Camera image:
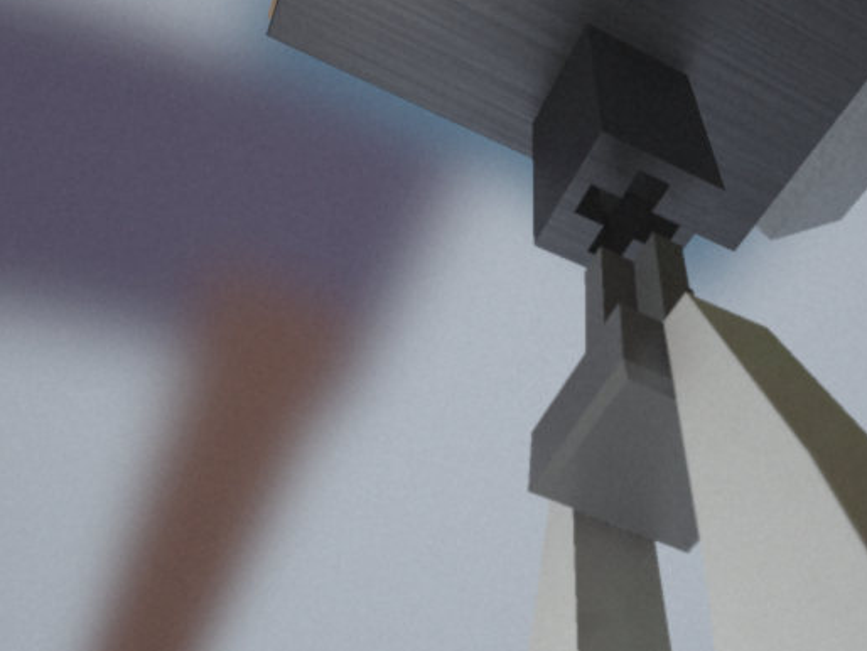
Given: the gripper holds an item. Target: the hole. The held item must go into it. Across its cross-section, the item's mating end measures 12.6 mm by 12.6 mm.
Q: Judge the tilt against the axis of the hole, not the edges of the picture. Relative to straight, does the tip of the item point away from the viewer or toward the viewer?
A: away
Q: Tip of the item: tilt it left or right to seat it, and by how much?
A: Left by 2°
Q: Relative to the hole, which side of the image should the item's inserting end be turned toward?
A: Left
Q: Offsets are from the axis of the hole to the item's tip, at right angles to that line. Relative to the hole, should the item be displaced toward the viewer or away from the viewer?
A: Toward the viewer
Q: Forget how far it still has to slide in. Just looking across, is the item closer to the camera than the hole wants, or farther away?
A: farther away
